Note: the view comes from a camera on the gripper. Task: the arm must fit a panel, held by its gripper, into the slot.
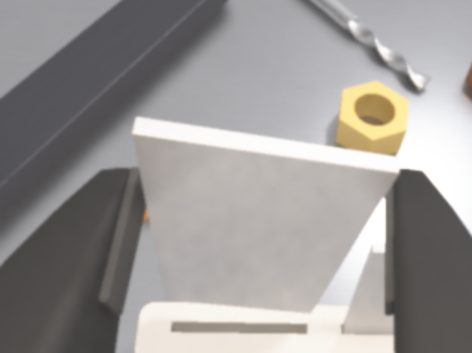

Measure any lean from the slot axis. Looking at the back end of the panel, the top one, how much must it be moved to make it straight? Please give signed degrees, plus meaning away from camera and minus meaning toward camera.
+8°
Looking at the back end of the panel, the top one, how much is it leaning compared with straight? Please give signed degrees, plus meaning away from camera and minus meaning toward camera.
-8°
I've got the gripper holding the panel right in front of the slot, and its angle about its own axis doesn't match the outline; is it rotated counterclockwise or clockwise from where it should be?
It's rotated 3° clockwise from where it should be.
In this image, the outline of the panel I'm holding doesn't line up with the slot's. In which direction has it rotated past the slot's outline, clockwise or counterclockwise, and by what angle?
Clockwise, 3°.
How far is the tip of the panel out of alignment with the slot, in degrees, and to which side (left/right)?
3 degrees, left
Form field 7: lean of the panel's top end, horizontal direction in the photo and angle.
Right, 3°
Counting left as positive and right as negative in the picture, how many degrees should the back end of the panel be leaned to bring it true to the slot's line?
3°
